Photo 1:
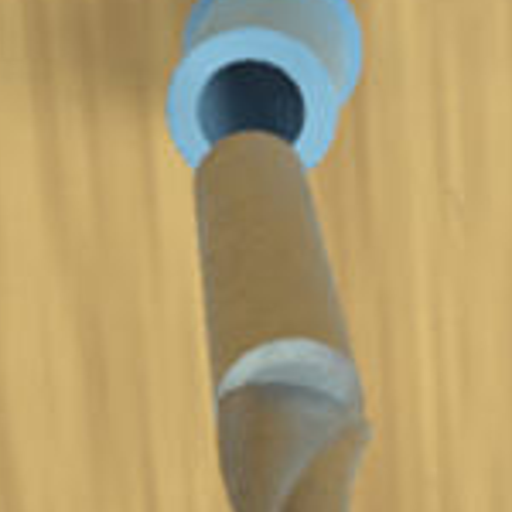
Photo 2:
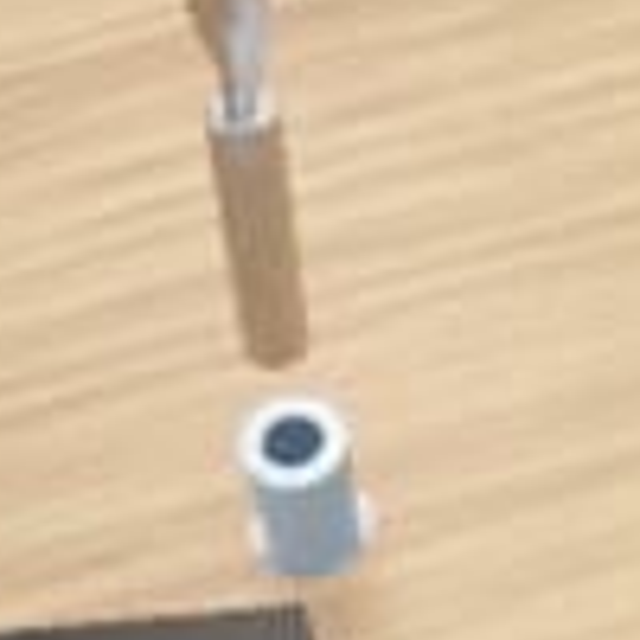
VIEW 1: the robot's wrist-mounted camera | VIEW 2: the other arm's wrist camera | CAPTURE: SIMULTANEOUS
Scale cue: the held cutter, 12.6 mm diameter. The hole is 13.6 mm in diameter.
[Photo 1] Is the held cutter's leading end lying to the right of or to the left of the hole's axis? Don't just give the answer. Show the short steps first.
Leading end at (249, 181), hole at (251, 111)
Gap along the axis ≈ 24.5 mm
Pushed straight in, it lands at (269, 118)
Its miss has a component of 19.4 px to the right
Scale that way ≈ 8.05 px/mm
Offset = 19.4 / 8.05 = 2.4 mm
Answer: right
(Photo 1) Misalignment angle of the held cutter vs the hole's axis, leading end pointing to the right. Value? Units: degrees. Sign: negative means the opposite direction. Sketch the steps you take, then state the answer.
Leading end at (249, 181)
50 mm back along its center line: (287, 396)
If it were straight, that would be at (190, 371)
The difference has a component of 100.8 px to the right
At about 11.85 px/mm, that's 100.8 / 11.85 = 8.5 mm
Its back end leans asin(8.5 / 50) = 10° that way, so its leading end points to the left
Answer: -10
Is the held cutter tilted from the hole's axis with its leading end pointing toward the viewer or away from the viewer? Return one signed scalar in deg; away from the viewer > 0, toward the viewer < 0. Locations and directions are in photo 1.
0
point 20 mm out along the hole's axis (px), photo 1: (233, 161)
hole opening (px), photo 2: (292, 440)
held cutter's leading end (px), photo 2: (277, 352)
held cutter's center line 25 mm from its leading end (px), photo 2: (260, 243)
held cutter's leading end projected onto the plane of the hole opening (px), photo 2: (294, 430)
